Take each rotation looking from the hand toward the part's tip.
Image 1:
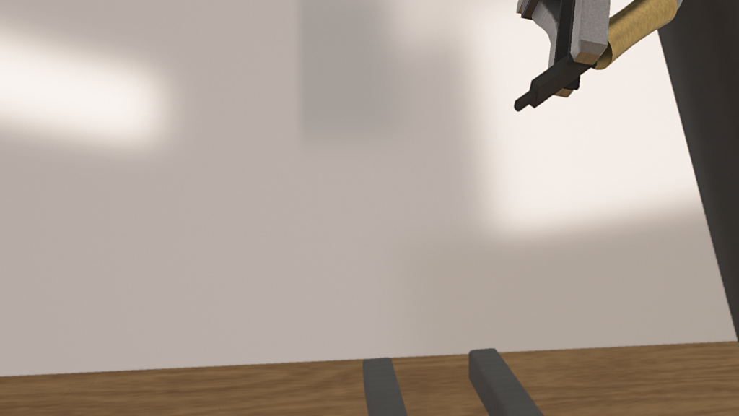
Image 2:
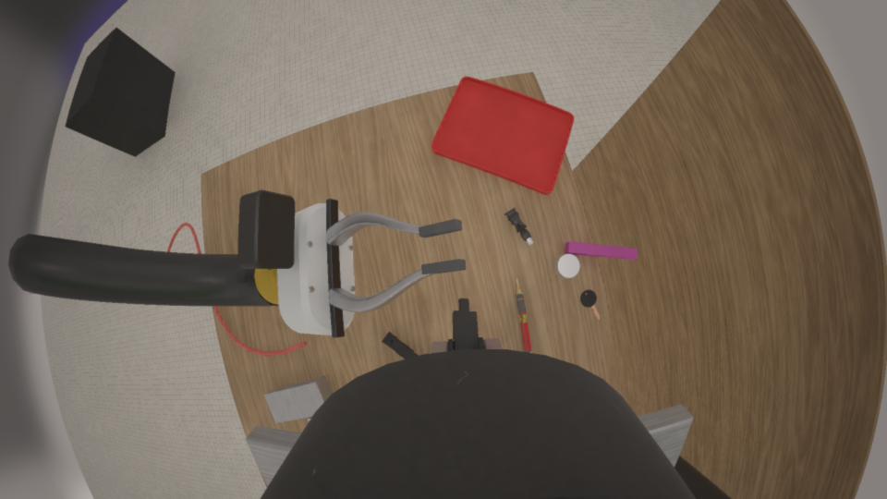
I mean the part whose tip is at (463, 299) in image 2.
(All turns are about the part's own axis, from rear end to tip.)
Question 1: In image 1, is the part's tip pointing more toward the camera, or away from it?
toward
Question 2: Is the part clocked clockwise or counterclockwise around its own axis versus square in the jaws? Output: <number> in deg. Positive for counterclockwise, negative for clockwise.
-14.1
